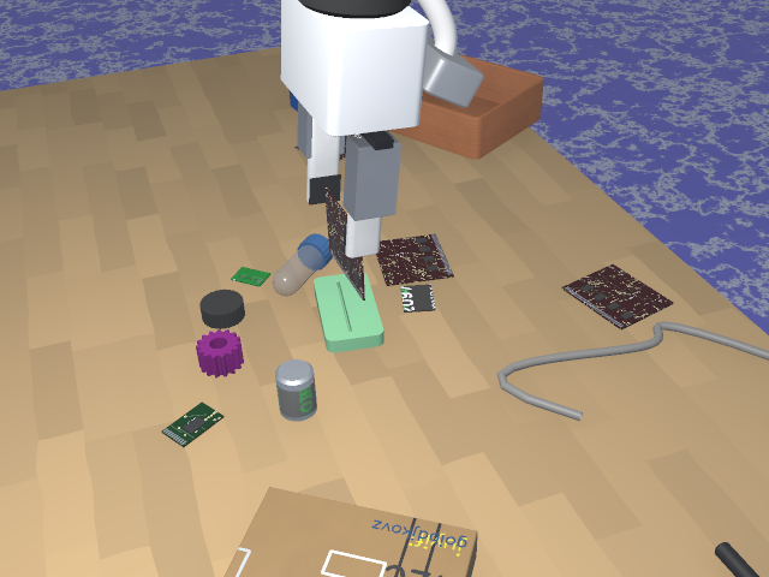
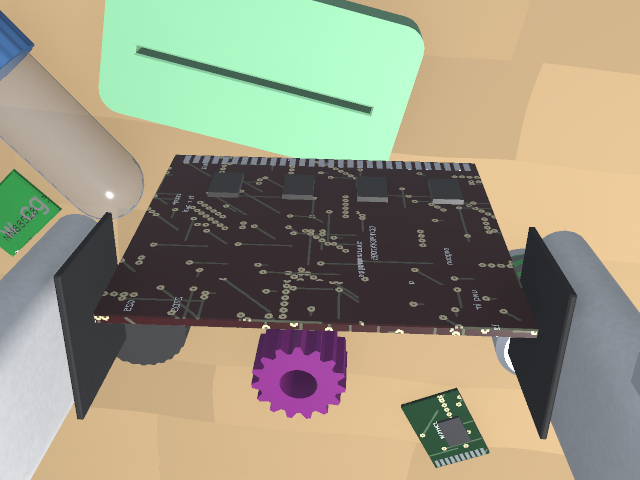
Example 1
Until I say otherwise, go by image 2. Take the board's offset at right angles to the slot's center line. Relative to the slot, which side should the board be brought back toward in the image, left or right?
Left

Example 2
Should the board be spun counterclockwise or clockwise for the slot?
Clockwise

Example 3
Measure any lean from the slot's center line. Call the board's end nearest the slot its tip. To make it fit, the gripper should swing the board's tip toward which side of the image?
Right

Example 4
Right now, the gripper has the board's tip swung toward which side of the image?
Left

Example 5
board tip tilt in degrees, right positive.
-2
